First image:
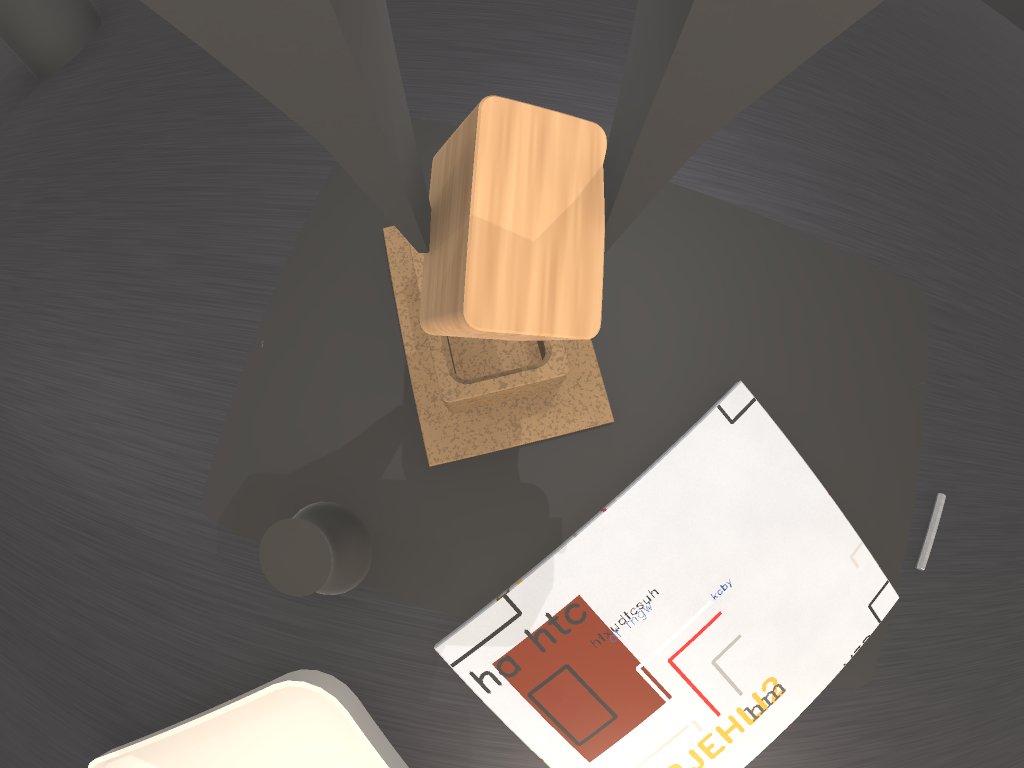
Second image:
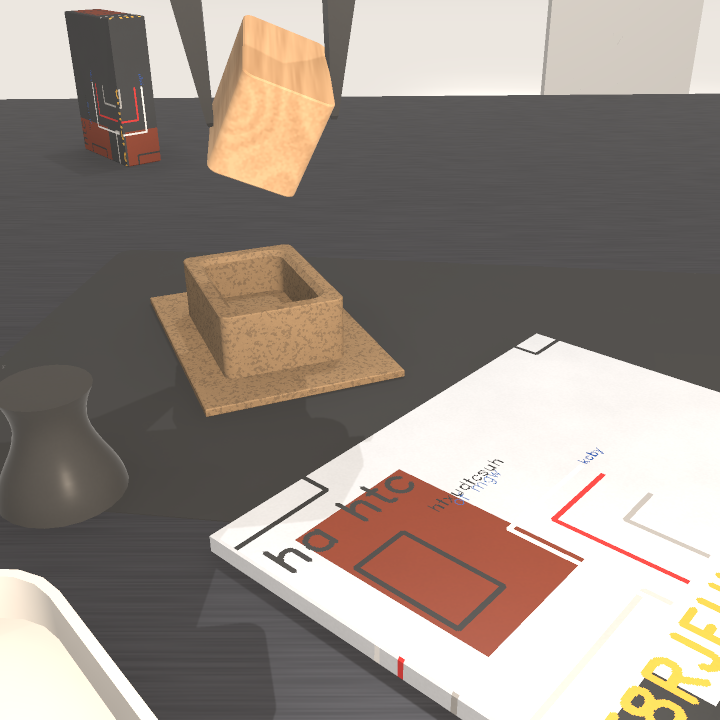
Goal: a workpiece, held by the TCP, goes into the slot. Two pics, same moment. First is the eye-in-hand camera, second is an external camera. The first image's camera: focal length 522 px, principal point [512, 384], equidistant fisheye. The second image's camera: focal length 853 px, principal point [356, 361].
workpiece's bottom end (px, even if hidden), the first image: [481, 245]
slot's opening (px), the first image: [486, 302]
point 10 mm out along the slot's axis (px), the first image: [485, 291]
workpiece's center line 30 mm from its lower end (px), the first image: [530, 220]
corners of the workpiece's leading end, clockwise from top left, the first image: [434, 151], [536, 170], [527, 339], [420, 332]
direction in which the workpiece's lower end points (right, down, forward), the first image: [-0.40, -0.07, 0.91]
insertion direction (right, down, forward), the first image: [-0.02, 0.21, 0.98]
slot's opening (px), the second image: [258, 277]
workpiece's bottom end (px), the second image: [251, 149]
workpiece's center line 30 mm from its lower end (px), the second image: [281, 73]
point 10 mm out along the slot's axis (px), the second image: [257, 252]
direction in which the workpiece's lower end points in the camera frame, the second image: [-0.41, 0.70, 0.58]
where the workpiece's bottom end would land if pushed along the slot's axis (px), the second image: [259, 279]
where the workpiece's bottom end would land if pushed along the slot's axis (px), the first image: [486, 309]
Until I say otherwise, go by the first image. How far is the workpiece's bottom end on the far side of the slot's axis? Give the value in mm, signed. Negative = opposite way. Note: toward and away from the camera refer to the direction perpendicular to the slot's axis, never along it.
-2.8
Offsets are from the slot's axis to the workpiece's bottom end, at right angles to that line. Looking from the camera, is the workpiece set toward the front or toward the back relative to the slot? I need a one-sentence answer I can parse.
It is set toward the front.
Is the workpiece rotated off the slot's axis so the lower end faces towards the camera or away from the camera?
away
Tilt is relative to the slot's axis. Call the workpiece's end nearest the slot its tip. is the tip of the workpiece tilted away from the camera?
yes
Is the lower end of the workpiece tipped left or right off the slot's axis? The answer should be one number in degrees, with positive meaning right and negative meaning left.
-21
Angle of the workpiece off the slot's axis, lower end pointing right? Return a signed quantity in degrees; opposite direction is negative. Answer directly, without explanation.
-21
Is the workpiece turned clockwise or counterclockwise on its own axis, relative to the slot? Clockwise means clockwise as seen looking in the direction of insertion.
clockwise
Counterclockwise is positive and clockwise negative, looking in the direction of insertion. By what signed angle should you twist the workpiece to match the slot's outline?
+14°
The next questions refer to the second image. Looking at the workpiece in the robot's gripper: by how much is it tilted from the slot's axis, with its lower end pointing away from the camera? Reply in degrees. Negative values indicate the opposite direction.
16
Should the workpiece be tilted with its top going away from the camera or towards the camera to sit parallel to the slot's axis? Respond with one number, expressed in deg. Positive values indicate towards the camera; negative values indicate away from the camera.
-16
